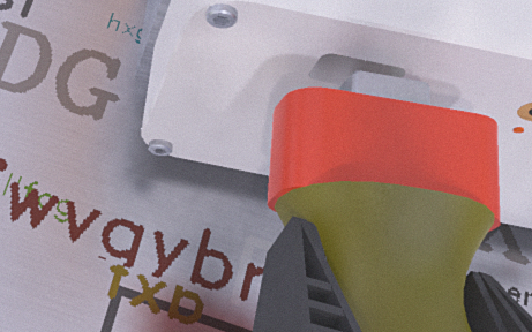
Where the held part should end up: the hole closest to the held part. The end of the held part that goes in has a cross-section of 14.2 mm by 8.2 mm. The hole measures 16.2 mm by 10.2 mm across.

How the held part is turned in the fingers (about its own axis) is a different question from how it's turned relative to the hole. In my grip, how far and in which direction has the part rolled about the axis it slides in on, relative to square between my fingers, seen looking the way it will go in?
12° counterclockwise
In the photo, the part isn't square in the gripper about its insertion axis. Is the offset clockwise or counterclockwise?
Counterclockwise
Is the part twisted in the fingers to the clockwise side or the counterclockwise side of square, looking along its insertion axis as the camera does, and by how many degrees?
the counterclockwise side, 12 degrees
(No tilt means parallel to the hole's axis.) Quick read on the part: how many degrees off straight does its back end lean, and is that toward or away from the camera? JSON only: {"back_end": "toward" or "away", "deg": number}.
{"back_end": "away", "deg": 5}
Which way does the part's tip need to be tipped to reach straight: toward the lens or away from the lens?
Away from the lens, by 5°.
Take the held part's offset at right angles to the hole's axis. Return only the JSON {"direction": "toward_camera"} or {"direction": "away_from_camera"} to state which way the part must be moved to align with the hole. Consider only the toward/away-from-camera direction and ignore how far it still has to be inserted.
{"direction": "away_from_camera"}
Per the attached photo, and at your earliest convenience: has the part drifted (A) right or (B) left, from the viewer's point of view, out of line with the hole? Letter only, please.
A
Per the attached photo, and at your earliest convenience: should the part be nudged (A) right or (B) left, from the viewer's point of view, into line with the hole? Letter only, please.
B
